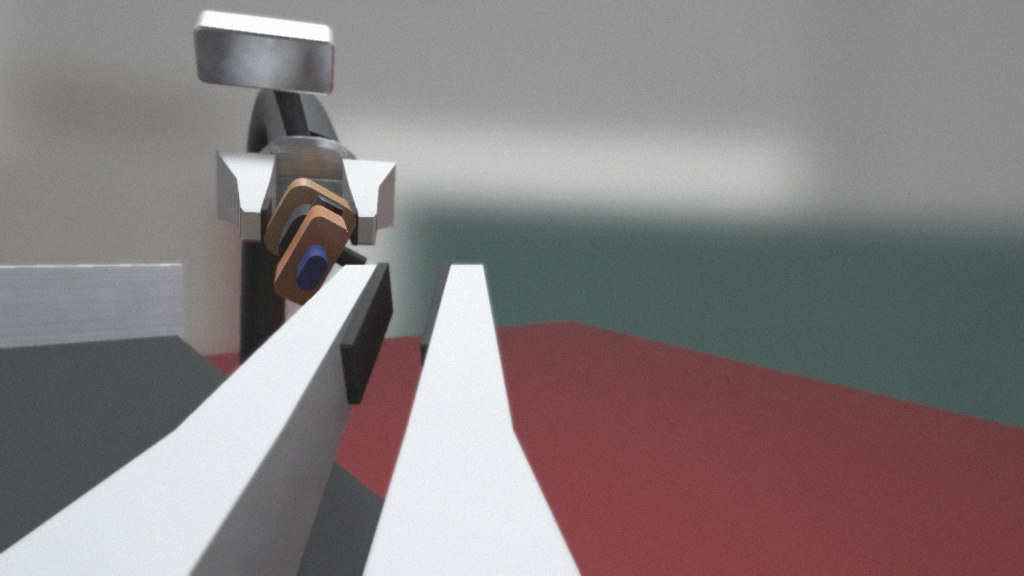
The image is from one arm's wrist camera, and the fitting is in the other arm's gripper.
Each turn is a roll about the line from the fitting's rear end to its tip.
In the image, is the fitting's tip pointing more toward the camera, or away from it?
Toward
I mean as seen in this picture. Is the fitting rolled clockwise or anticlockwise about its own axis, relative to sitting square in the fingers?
Clockwise
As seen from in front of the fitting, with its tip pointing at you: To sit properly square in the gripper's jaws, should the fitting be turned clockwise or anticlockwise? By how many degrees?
Anticlockwise, 28°
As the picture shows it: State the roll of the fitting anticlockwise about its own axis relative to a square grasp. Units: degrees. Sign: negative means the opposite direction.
-28
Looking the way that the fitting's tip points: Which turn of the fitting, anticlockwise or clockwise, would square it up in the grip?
Clockwise
